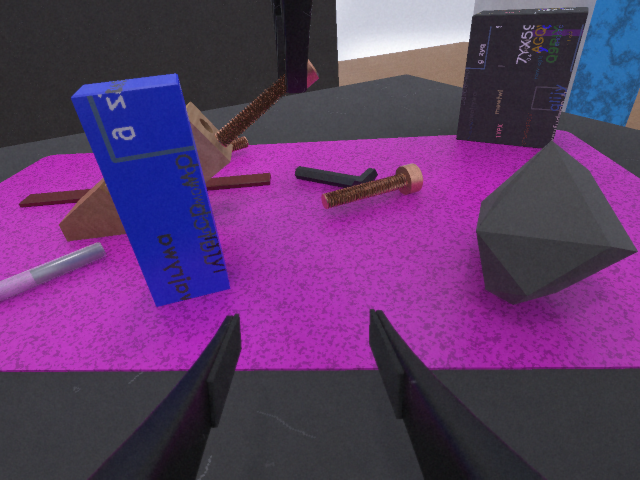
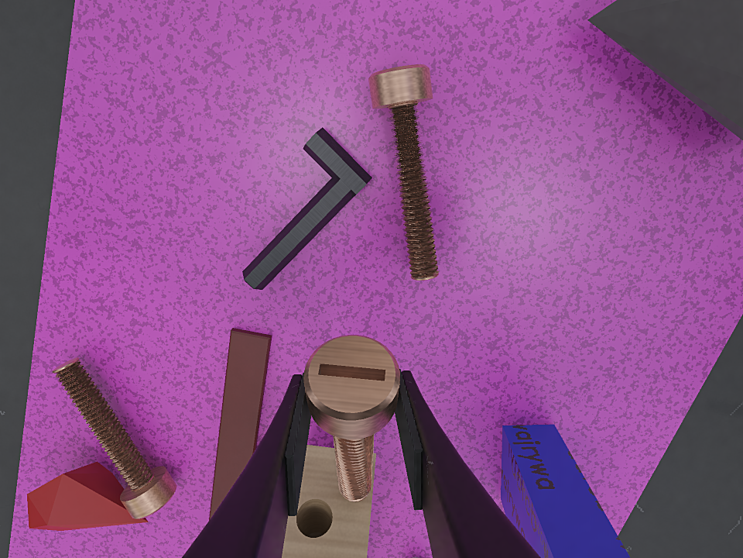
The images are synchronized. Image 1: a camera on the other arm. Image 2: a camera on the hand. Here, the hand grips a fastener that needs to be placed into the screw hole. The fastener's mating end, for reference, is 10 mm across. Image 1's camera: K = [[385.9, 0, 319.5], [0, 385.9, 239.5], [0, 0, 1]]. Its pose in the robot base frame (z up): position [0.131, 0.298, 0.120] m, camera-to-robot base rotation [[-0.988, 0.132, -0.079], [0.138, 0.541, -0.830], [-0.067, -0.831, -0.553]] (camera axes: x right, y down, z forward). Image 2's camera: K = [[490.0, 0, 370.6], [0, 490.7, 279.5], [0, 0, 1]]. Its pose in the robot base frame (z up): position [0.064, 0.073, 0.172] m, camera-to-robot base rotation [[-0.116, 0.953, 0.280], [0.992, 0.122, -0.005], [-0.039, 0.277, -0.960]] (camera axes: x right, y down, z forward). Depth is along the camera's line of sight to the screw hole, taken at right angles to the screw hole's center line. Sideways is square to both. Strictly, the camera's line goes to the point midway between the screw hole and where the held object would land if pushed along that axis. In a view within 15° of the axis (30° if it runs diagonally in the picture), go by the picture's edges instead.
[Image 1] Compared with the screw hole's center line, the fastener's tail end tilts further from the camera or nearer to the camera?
further
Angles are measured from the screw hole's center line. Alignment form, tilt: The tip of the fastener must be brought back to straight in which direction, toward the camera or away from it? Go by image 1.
The tip must be brought back 3.4° away from the camera.
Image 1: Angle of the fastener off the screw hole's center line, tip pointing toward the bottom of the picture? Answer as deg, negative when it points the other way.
0.5
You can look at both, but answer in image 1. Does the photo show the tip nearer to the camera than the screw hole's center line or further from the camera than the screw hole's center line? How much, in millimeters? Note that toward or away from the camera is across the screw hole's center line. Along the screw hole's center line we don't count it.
8.8 mm nearer
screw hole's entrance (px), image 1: [206, 125]
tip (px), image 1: [220, 141]
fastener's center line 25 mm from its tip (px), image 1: [252, 112]
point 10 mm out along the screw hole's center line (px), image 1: [218, 114]
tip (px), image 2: [355, 485]
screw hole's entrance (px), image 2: [314, 517]
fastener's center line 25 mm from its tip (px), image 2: [354, 452]
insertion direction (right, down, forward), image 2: [-0.08, 0.64, 0.76]
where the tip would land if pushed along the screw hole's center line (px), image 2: [354, 488]
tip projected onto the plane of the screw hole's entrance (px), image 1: [216, 144]
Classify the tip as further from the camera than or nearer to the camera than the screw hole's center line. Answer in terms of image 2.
further
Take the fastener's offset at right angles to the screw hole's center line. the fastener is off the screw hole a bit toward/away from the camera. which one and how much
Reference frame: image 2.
away, 8.8 mm
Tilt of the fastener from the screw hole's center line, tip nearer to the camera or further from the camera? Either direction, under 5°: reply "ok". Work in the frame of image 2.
ok
